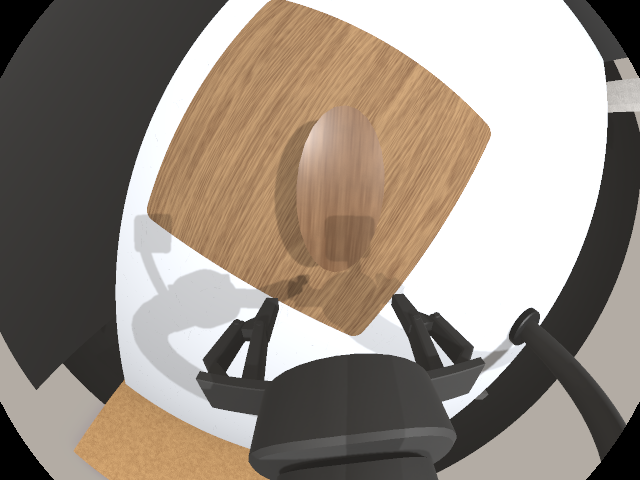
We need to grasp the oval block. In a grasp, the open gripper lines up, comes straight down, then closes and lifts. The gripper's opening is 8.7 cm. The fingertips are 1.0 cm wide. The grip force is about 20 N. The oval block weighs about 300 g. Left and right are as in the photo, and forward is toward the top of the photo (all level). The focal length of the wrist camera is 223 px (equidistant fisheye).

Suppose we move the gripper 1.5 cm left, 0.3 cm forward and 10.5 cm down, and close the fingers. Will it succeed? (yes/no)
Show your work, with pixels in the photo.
Open fingertips: (280, 254) and (353, 252)
Their height above the table: 1.2 cm
Way in: a finger hits the oval block at (358, 258).
Answer: no
